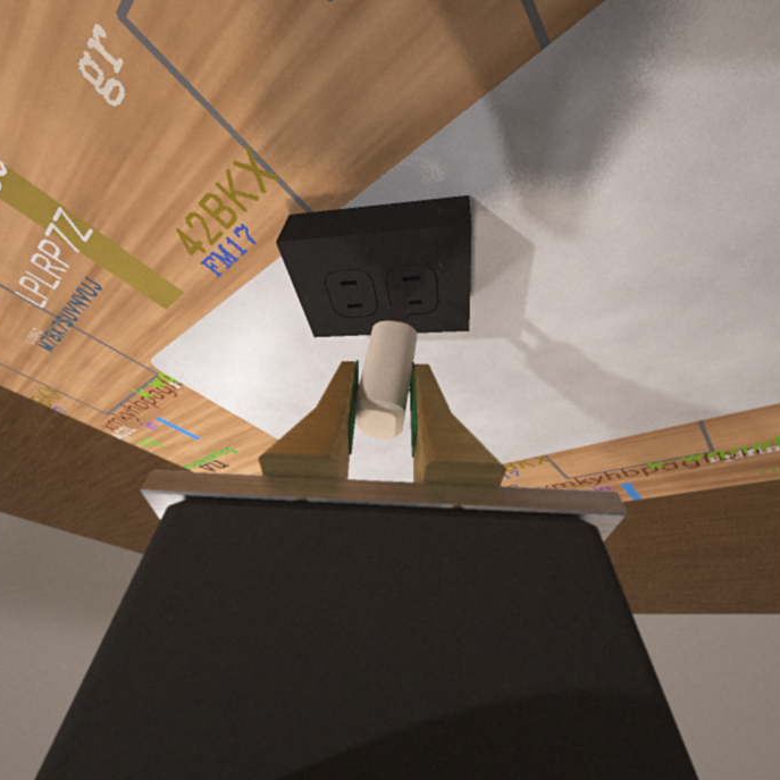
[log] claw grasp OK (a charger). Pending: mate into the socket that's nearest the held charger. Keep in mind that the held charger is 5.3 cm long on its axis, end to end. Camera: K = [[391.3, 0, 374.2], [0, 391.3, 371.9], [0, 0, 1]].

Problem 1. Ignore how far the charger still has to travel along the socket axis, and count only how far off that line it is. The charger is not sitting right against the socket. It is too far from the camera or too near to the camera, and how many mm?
Too near to the camera, by 4.4 mm.
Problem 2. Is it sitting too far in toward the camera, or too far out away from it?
Too far in toward the camera
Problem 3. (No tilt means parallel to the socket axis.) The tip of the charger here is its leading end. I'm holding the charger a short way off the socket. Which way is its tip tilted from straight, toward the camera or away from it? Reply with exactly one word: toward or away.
toward
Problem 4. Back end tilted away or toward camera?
away
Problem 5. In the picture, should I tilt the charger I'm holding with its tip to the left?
Yes
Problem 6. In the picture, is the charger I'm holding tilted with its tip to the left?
No
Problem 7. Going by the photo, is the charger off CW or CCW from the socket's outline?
It's off 10.5° CW.
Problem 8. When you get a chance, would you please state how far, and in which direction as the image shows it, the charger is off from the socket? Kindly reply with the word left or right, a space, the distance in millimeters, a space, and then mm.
left 3.8 mm
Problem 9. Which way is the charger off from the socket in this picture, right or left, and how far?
Left, 3.8 mm
